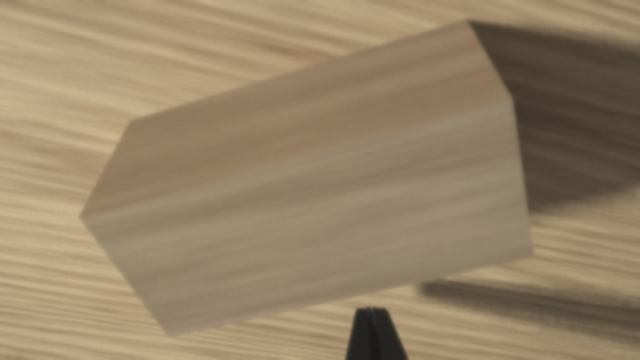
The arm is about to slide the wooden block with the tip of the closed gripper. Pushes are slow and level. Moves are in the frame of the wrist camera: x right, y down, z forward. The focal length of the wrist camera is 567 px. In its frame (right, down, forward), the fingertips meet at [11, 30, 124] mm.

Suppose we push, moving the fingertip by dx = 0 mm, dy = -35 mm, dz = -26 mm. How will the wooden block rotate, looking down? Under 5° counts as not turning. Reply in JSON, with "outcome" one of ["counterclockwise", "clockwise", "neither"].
{"outcome": "counterclockwise"}

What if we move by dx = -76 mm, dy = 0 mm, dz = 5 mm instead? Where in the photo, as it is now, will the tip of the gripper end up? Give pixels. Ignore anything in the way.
[35, 310]
